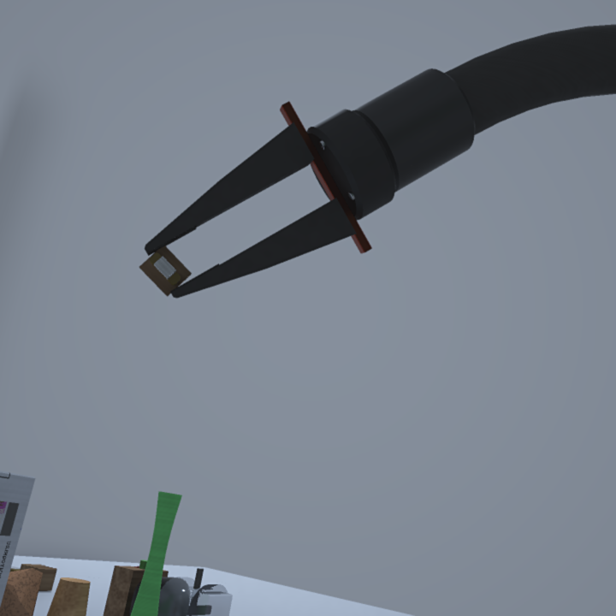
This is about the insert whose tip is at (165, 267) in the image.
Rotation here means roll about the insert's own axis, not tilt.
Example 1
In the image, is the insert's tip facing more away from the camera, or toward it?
toward
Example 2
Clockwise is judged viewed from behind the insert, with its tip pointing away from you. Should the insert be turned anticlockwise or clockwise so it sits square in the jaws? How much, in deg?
anticlockwise, 13°
